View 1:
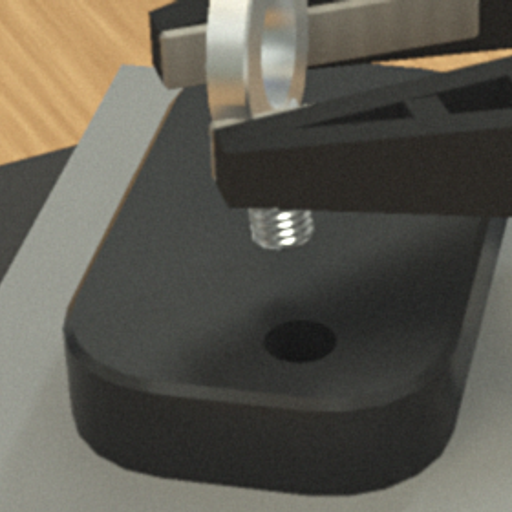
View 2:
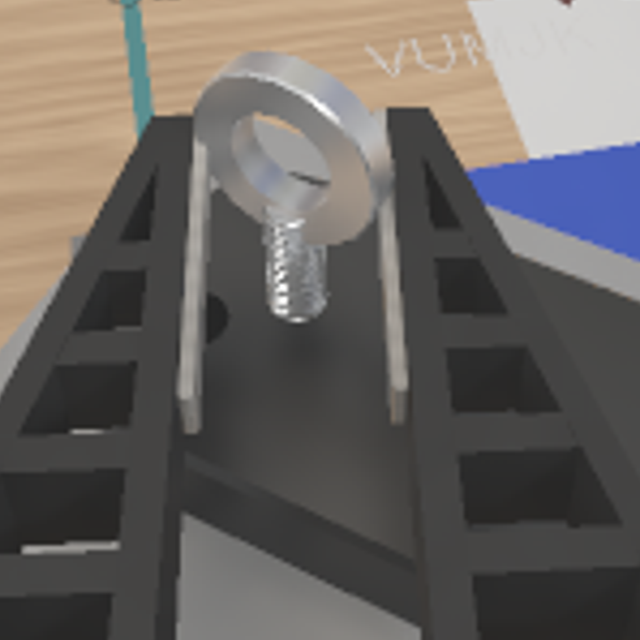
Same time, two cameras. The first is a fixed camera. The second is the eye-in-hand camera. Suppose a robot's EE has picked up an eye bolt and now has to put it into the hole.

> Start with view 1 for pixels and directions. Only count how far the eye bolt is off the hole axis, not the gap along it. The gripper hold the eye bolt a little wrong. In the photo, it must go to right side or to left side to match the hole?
Right side
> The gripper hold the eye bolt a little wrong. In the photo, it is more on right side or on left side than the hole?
Left side
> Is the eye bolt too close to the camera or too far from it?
Too far
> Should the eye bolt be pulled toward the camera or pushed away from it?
pulled
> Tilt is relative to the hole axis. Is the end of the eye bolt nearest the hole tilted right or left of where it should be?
right
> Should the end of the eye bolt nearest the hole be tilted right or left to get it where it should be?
left
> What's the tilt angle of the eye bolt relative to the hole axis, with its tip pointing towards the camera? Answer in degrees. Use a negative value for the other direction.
-1.4
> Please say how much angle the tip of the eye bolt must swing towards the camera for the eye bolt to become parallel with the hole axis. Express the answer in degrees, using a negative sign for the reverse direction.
1.4
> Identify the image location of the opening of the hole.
(300, 341)
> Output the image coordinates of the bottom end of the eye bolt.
(283, 234)
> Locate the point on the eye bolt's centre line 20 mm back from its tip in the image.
(260, 50)
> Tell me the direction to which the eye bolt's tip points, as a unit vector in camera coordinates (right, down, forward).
[0.10, 0.76, 0.64]
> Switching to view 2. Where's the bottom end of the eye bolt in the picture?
(298, 300)
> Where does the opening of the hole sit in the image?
(196, 318)
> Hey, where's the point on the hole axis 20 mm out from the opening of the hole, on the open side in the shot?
(179, 192)
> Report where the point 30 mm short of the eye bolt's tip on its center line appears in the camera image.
(286, 71)
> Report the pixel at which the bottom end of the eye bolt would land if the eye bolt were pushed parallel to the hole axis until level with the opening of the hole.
(299, 328)
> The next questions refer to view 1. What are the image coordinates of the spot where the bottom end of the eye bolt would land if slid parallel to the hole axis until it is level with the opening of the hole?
(284, 275)
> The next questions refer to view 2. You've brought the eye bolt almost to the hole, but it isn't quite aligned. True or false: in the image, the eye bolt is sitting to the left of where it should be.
False
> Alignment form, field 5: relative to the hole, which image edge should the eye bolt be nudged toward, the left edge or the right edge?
Left edge
